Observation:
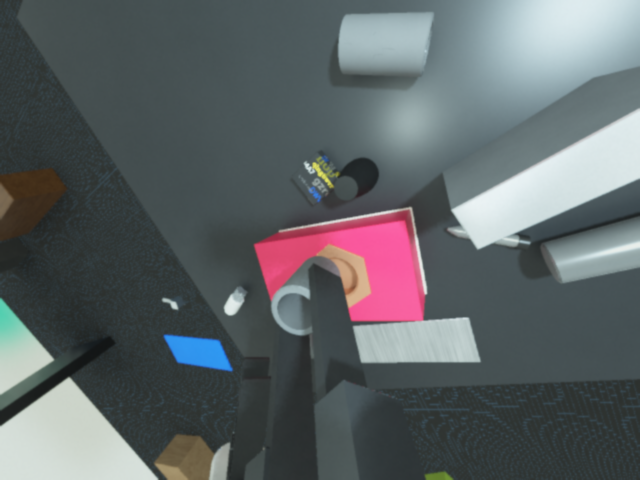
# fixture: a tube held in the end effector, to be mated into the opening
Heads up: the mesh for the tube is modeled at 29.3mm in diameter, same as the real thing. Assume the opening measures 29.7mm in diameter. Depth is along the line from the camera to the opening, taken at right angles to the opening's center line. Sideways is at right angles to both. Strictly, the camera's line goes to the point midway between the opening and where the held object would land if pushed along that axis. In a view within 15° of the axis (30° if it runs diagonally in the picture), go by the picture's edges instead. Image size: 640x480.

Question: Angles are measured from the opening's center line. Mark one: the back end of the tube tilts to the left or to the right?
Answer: right
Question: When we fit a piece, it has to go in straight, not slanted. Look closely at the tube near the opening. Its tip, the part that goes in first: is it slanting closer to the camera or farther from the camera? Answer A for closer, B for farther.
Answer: B
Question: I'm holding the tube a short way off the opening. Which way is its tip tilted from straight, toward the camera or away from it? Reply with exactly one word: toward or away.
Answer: away
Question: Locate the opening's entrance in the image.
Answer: (336, 278)
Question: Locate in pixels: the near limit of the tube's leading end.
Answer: (332, 260)
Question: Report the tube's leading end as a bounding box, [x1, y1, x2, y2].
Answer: [299, 255, 340, 295]
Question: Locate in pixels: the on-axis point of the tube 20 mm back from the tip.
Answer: (311, 288)
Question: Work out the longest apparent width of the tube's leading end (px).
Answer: 43
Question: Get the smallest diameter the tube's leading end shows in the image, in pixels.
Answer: 38
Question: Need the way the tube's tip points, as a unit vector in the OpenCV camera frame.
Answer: [0.26, -0.27, 0.93]
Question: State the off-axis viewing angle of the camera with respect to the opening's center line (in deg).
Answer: 32
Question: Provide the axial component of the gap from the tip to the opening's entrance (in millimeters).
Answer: 13.7
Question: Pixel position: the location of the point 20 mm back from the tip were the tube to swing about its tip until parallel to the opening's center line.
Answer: (307, 288)
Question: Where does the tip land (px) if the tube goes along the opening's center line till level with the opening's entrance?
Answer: (327, 268)
